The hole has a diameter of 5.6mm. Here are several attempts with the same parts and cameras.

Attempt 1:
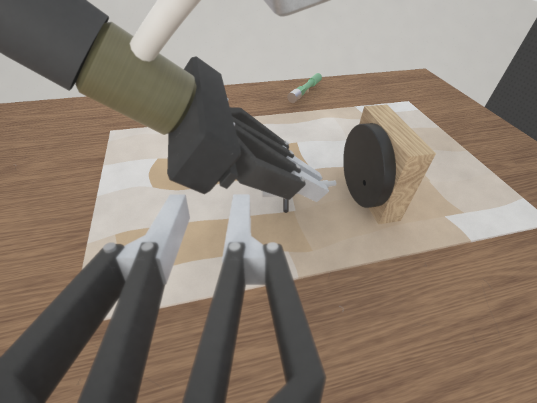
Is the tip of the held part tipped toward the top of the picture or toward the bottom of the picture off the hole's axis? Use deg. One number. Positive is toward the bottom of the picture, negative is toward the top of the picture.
0
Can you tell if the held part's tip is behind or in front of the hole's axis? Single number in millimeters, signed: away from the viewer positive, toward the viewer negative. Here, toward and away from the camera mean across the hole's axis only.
5.4
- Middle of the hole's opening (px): (364, 182)

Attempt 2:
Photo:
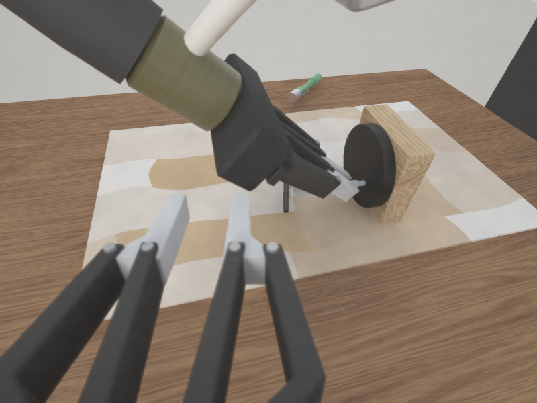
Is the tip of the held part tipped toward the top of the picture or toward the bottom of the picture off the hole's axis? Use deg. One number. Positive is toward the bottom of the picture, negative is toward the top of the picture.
0
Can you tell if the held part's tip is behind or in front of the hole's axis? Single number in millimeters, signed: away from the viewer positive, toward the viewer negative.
0.0
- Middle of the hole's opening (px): (364, 182)

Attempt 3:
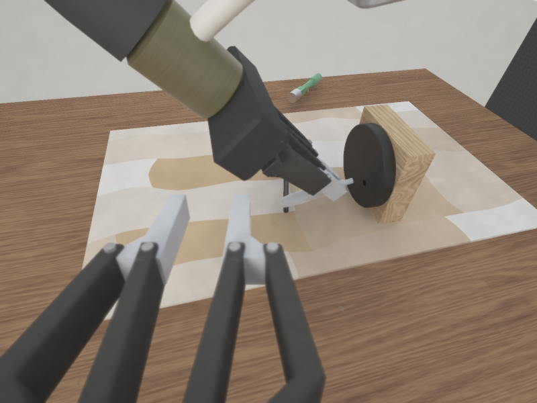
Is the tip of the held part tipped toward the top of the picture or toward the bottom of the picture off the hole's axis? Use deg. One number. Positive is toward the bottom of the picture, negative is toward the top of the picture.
-11
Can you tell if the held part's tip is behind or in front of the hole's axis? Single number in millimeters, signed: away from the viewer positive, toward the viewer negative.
4.0
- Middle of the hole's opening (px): (364, 182)

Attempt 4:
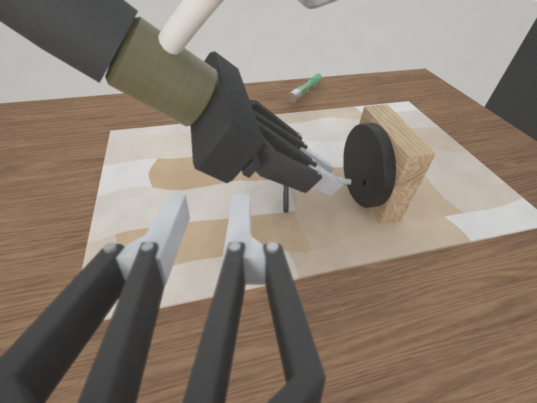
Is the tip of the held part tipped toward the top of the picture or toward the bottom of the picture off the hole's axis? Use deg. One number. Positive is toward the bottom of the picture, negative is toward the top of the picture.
13
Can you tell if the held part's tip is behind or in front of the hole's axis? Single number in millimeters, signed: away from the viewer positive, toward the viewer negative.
2.9
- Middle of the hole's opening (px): (364, 182)

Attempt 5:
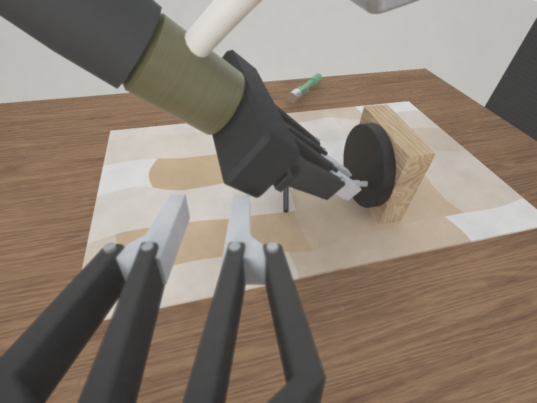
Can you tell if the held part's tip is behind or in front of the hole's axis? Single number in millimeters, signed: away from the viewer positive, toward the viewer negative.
-4.9
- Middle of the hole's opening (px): (364, 182)

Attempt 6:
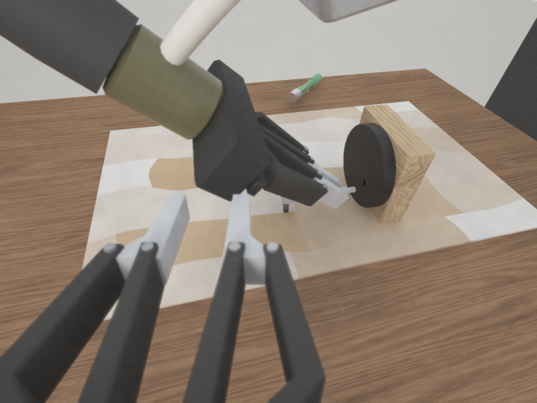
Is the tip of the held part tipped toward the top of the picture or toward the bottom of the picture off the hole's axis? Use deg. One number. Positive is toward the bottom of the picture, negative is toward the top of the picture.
0
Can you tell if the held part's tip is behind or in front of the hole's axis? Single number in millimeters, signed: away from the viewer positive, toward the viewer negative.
-2.1
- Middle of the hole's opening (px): (364, 182)

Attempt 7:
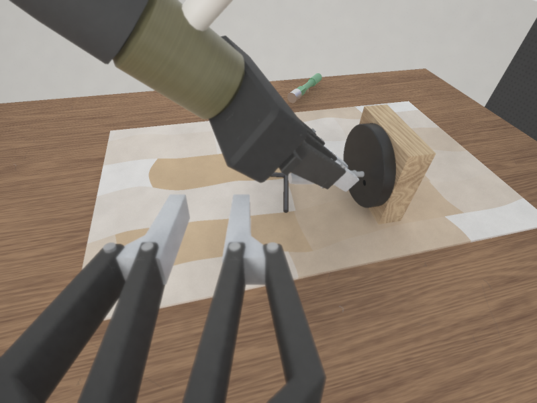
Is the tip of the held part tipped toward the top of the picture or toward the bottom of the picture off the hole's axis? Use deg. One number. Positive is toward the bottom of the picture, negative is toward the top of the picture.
3
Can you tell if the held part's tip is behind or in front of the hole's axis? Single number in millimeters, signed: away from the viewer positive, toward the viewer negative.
-6.7
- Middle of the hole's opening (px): (364, 182)
